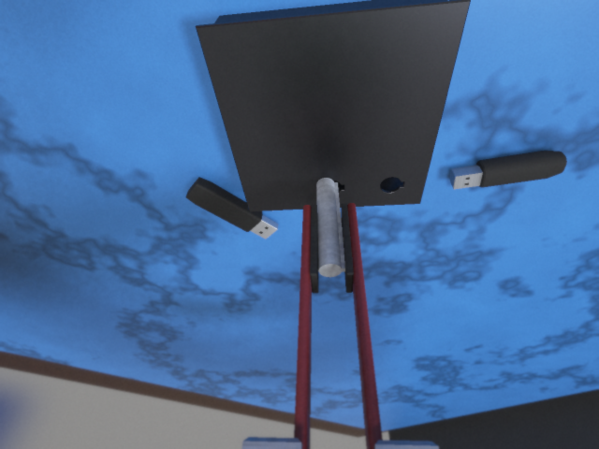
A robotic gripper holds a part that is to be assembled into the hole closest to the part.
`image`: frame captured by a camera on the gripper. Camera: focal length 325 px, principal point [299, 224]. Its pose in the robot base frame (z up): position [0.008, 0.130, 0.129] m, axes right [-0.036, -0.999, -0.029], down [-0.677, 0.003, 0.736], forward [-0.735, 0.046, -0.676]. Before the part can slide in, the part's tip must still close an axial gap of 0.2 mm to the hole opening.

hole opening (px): [331, 188]
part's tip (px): [325, 184]
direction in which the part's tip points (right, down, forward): [0.02, -0.74, 0.68]
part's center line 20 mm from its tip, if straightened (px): [326, 217]
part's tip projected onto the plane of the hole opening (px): [325, 184]
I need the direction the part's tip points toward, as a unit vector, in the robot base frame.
[0.00, 0.01, -1.00]
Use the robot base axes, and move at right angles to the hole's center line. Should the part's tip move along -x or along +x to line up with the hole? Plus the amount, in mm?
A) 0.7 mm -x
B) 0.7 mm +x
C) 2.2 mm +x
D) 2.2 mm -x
D
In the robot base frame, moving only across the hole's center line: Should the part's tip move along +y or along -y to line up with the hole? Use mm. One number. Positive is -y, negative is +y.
+2.6
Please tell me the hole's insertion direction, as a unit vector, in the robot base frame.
[0.00, 0.00, -1.00]
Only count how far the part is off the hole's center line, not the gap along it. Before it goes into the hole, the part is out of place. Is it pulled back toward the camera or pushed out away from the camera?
Pulled back
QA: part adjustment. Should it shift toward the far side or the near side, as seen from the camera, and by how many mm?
Far side, 2.4 mm
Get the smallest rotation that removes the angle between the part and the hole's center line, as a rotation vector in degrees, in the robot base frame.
[-1, 0, 0]
